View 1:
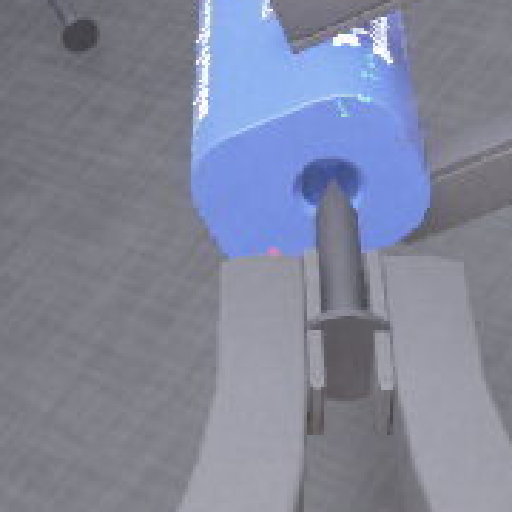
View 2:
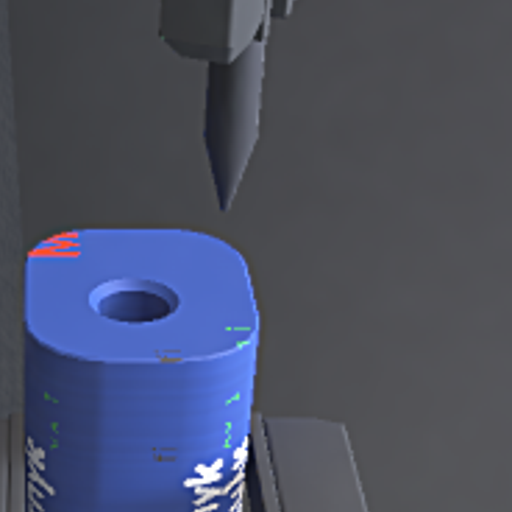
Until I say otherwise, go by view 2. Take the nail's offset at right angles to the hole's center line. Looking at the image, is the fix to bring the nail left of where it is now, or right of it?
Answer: The fix is to bring it left.
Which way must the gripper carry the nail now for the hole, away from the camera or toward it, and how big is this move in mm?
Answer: Away from the camera, 2.1 mm.
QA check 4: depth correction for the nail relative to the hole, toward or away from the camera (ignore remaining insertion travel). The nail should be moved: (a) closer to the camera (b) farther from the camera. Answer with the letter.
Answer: b
